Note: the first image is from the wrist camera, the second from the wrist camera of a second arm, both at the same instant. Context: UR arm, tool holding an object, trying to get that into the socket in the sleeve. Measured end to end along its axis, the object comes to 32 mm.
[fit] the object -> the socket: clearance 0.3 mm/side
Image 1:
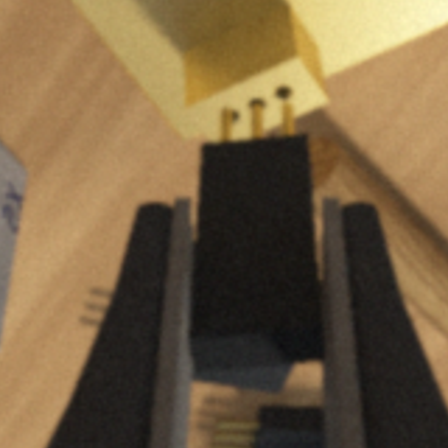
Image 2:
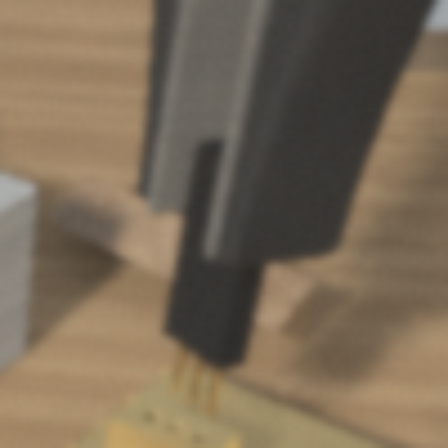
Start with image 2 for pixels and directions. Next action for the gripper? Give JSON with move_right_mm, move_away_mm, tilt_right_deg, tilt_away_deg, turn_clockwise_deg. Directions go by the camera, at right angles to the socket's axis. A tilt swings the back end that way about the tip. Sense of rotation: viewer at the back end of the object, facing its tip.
{"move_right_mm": -1.7, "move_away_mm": -1.5, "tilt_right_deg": -2, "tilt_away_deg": -6, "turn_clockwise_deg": -22}
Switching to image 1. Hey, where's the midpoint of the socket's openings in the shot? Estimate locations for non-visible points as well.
(256, 105)
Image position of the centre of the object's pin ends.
(256, 109)
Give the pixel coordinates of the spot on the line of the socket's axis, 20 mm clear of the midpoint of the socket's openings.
(271, 246)
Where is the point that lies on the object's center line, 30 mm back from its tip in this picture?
(256, 330)
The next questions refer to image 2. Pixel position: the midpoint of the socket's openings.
(174, 425)
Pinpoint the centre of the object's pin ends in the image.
(192, 401)
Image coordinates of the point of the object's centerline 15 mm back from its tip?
(214, 292)
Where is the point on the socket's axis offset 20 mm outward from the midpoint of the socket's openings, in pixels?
(196, 288)
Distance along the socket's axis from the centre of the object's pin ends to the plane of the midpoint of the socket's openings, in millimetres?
3.0 mm
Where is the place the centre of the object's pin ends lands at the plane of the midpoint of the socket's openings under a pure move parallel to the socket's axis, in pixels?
(188, 421)
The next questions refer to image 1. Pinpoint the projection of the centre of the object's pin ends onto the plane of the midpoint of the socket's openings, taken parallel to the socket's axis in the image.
(255, 90)
